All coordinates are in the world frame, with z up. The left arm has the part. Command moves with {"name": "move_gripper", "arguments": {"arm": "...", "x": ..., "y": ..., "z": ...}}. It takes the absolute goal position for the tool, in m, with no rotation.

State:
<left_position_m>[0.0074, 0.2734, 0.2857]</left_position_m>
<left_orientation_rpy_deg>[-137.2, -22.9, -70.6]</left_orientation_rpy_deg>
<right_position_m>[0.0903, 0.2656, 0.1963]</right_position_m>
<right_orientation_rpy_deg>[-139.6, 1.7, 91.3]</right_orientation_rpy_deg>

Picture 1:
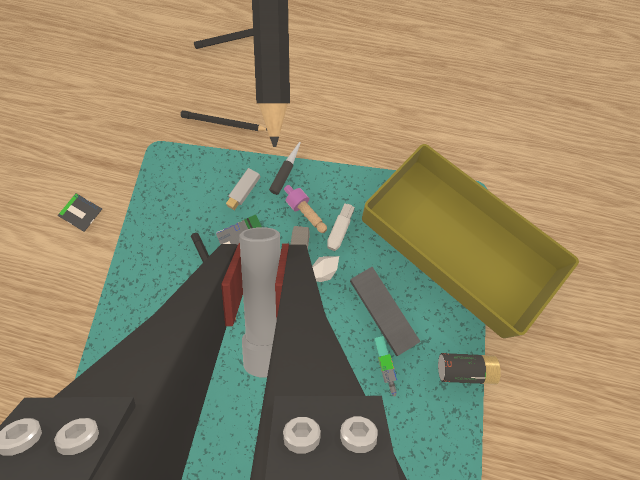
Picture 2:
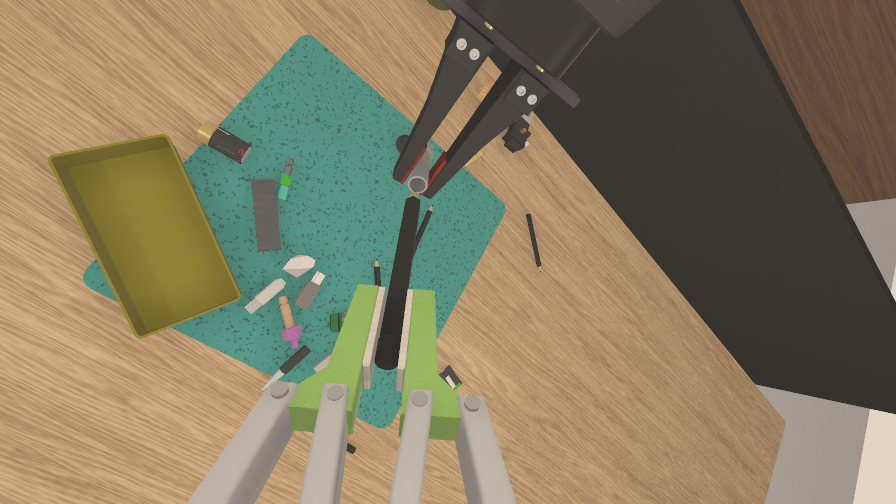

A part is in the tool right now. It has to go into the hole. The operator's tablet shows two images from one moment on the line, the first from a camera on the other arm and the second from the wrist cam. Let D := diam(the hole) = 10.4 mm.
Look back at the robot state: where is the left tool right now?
[0.0074, 0.2734, 0.2857]
